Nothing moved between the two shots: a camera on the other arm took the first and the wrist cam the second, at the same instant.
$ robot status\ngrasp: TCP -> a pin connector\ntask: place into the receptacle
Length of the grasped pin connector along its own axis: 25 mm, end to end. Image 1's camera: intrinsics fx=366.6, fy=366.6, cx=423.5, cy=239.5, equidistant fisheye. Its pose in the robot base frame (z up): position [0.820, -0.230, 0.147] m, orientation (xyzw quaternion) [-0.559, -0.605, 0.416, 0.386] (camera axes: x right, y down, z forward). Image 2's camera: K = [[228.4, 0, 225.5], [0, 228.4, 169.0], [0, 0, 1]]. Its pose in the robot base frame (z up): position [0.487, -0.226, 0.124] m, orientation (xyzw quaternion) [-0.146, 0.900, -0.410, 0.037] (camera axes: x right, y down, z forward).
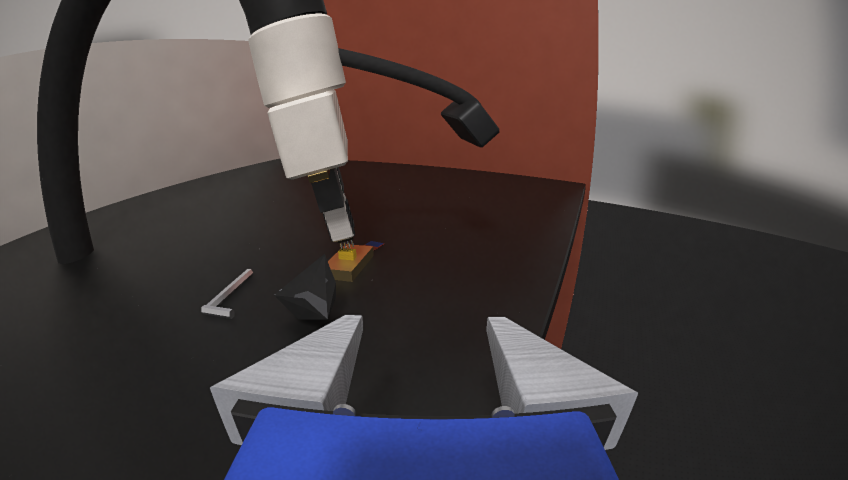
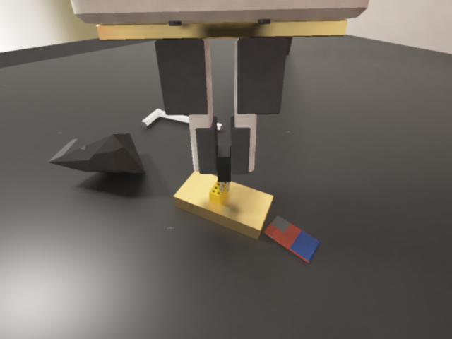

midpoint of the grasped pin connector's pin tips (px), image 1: (347, 247)
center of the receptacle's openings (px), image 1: (347, 250)
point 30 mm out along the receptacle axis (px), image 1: (344, 219)
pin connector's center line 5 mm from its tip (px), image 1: (346, 242)
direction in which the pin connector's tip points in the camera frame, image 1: [0.18, 0.87, 0.45]
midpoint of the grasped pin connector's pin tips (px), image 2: (224, 186)
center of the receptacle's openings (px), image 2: (219, 186)
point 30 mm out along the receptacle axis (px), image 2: (221, 149)
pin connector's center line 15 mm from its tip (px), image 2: (224, 165)
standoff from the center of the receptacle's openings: 1 mm
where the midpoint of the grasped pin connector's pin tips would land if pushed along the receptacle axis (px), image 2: (224, 188)
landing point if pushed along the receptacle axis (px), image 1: (347, 248)

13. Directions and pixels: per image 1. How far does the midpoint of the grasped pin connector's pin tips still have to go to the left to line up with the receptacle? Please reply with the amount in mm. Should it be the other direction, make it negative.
1

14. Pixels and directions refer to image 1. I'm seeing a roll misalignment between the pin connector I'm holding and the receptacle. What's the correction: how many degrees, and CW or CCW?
22.6° CW

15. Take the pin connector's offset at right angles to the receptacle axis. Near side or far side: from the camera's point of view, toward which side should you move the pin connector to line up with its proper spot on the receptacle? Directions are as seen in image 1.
Near side

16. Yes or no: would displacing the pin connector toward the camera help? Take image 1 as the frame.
Yes

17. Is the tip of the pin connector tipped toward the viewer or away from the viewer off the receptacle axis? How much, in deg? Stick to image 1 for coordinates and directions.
away, 4.0°

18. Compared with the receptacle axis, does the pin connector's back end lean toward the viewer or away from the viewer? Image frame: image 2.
away

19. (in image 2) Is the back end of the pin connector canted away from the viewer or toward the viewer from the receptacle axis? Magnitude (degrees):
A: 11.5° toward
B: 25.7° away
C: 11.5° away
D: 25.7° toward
C
